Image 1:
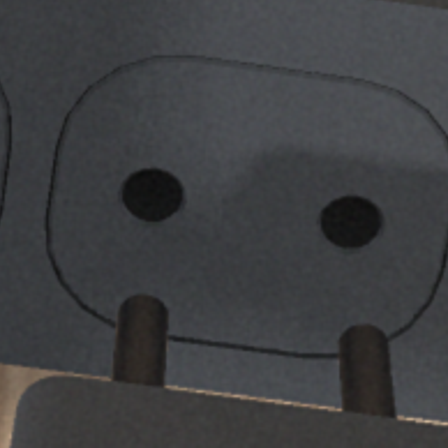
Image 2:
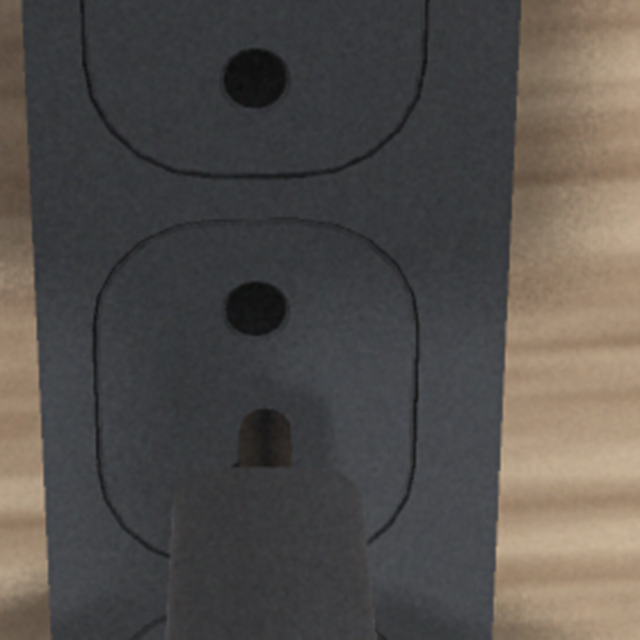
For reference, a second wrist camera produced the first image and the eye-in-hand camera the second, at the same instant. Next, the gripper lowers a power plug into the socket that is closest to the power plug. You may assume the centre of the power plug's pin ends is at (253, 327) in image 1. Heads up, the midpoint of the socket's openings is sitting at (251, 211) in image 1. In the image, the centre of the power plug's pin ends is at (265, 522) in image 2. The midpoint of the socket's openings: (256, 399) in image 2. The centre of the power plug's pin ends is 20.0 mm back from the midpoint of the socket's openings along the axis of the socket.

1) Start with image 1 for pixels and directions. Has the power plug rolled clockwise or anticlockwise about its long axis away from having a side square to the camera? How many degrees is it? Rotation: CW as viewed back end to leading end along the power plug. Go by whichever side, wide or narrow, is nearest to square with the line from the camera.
9° clockwise
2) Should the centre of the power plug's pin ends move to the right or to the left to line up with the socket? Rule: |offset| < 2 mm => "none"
none
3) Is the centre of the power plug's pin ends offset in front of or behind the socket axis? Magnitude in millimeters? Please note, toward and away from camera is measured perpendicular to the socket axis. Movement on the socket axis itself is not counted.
0.6 mm in front
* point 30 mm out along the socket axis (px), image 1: (252, 404)
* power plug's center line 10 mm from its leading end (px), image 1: (253, 398)
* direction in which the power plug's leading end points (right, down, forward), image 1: [0.00, -0.35, 0.94]
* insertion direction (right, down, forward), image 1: [0.00, -0.35, 0.94]
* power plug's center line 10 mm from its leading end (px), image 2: (266, 593)
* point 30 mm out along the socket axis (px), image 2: (259, 593)
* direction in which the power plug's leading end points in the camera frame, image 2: [-0.01, -0.36, 0.93]
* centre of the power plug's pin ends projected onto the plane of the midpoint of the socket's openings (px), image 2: (263, 399)
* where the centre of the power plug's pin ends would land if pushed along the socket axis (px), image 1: (252, 205)
